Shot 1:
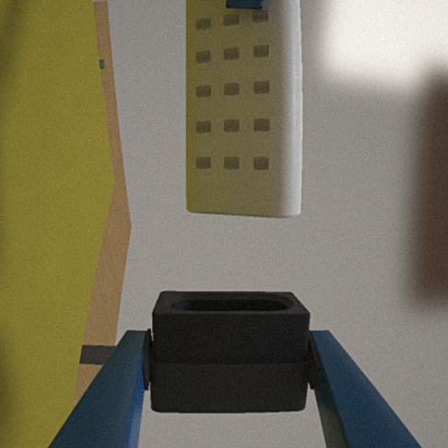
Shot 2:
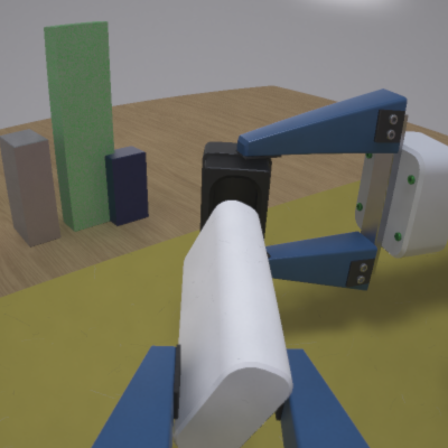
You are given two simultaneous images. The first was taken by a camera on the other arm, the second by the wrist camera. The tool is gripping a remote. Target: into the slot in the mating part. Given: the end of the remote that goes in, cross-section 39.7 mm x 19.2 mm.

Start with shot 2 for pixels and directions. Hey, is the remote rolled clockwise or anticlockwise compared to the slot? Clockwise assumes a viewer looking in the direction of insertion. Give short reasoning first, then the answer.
Across its tip, its midline runs from (201, 233) to (239, 251)
Matched to the slot, that would run from (198, 242) to (242, 243)
So it's rolled about 26° clockwise
Final answer: Clockwise

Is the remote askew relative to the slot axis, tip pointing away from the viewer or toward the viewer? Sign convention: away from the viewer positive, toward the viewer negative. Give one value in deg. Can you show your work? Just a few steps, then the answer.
If it were straight, the remote would be seen about 29° from end-on
It's seen about 29° from end-on
Its back end leans 29 - 29 = 0°
Final answer: 0

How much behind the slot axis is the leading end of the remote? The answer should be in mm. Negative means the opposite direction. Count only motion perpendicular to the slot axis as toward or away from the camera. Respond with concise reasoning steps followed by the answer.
Shot 2: tip at (220, 242), slot at (234, 220)
Shot 1: tip at (242, 212), slot at (229, 301)
Let g be the gap along the axis, d the offset away from shot 2's camera, and s the offset to the right in shot 2
s ≈ -5.4 mm
In shot 2 it looks 9.2 mm out along the axis: 0.44 g + 0.9 d + 0.02 s = 9.2
In shot 1 it looks 30.4 mm out along the axis: 0.97 g - 0.02 d - 0.26 s = 30.4
Solving: g = 29.8 mm, d = -4.2 mm
Final answer: -4.2

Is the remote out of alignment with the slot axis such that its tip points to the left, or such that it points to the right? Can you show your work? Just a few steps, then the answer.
Tip at (220, 242)
50 mm back along its center line: (225, 320)
If it were straight, that would be at (215, 319)
The difference has a component of 10.1 px to the right
At about 3.15 px/mm, that's 10.1 / 3.15 = 3.2 mm
Its back end leans asin(3.2 / 50) = 4° that way, so its tip points to the left
Final answer: Left

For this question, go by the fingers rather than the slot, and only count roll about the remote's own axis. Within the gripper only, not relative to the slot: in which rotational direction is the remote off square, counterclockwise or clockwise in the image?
Clockwise

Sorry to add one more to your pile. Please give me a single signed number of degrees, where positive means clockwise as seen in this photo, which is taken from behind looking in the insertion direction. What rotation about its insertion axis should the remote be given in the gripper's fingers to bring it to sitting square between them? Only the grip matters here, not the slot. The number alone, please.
-26
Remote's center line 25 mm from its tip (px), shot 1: (242, 140)
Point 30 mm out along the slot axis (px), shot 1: (231, 213)
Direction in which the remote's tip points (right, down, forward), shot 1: [0.00, 0.96, 0.27]
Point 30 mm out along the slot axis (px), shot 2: (233, 252)
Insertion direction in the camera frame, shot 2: [0.08, -0.56, 0.82]
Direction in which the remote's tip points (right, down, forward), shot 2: [0.01, -0.57, 0.82]
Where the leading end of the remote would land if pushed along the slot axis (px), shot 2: (222, 211)
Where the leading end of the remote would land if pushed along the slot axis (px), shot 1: (240, 297)

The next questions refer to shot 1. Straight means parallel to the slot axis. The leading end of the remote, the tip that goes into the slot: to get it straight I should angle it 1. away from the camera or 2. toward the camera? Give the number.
2
